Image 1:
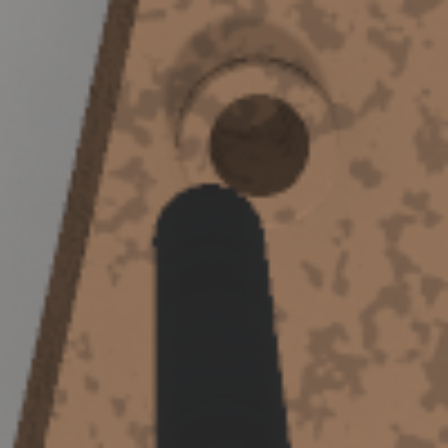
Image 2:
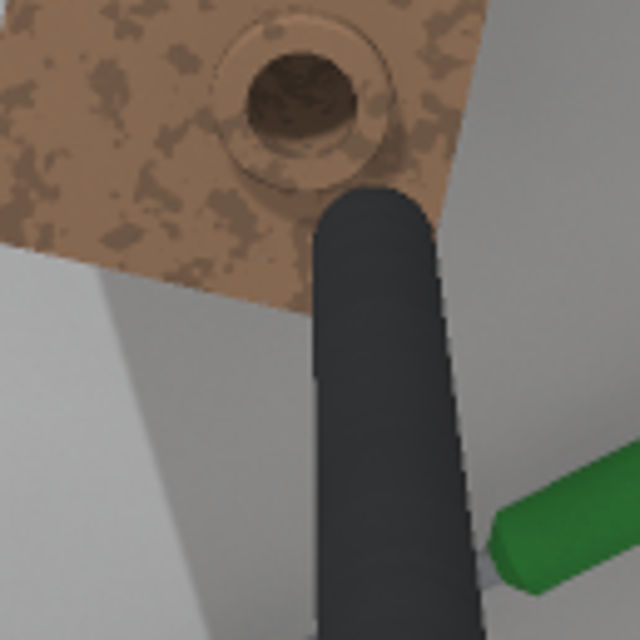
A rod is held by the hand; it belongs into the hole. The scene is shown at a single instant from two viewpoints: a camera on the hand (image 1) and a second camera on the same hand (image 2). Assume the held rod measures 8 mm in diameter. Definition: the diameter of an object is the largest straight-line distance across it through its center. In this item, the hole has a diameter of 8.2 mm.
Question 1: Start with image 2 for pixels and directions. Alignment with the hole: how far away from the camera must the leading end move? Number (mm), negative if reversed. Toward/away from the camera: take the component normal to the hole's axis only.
1

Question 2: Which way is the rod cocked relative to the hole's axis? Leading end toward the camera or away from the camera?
away

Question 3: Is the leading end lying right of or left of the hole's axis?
right

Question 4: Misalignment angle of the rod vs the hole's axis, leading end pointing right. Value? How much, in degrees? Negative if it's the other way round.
-1

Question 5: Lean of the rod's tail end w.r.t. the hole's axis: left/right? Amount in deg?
right, 1°
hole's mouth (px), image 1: [259, 145]
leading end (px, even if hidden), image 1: [208, 236]
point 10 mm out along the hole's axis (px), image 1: [268, 177]
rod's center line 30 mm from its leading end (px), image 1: [220, 406]
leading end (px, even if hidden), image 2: [373, 243]
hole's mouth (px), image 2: [301, 106]
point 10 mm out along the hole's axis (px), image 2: [298, 158]
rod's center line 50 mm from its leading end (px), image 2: [397, 580]
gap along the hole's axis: 25 mm
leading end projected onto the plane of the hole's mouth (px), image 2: [375, 103]
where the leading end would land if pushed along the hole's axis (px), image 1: [193, 150]
